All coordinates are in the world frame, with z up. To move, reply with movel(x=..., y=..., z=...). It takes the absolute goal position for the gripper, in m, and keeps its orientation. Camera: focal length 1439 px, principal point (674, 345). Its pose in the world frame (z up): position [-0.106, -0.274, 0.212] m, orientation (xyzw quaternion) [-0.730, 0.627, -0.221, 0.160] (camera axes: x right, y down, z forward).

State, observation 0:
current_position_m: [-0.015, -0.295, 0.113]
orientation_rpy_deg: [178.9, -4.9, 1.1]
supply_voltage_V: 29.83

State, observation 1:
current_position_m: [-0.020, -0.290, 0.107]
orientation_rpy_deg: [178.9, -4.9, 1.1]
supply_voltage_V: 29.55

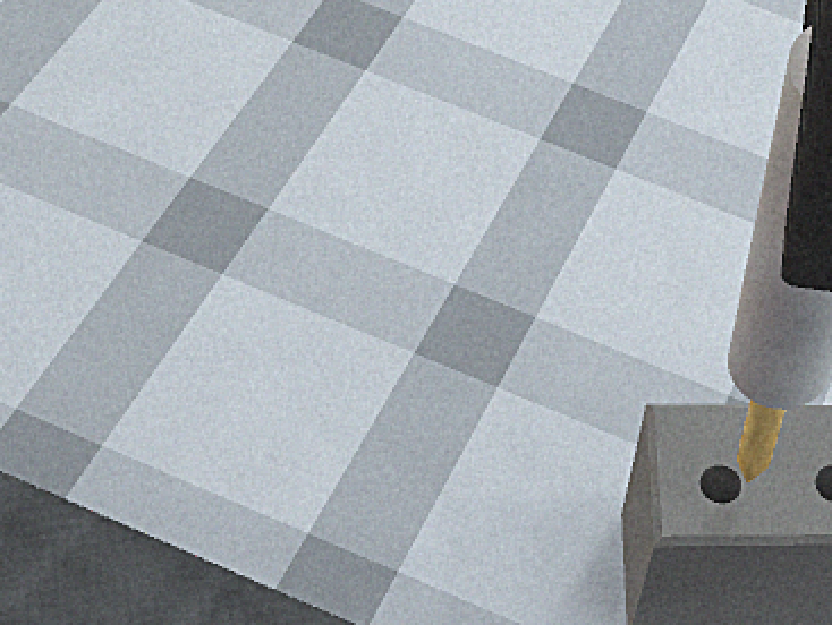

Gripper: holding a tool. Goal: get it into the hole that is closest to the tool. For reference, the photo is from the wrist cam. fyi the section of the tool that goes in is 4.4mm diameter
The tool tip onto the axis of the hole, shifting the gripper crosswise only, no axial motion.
movel(x=-0.020, y=-0.287, z=0.107)

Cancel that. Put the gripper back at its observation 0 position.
movel(x=-0.015, y=-0.295, z=0.113)
